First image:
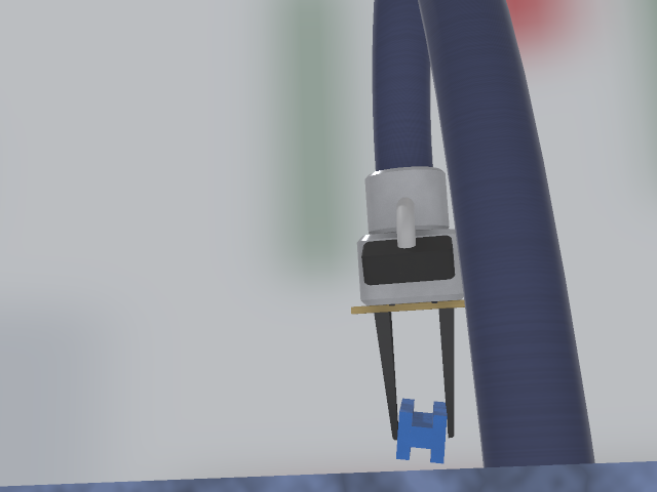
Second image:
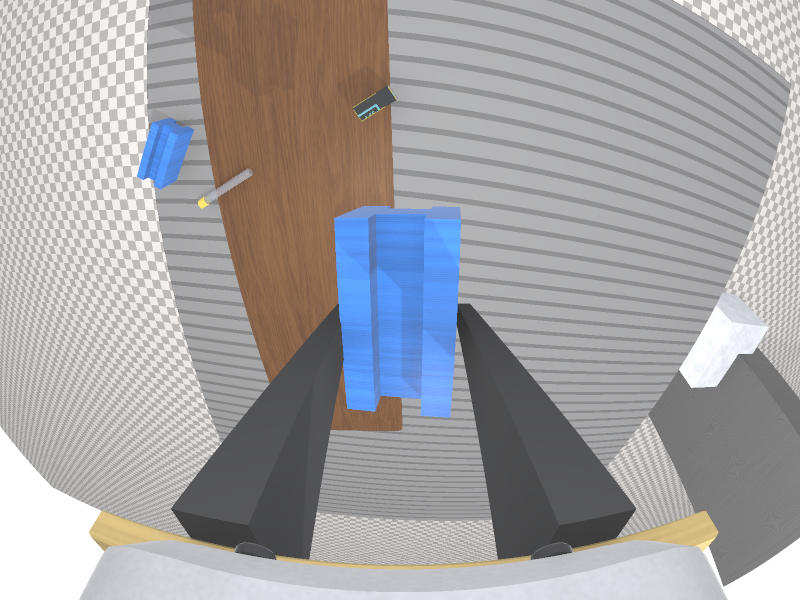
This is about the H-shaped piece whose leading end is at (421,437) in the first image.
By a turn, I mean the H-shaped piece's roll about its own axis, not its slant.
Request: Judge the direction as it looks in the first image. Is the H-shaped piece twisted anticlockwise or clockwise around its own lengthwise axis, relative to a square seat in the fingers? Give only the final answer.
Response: Clockwise
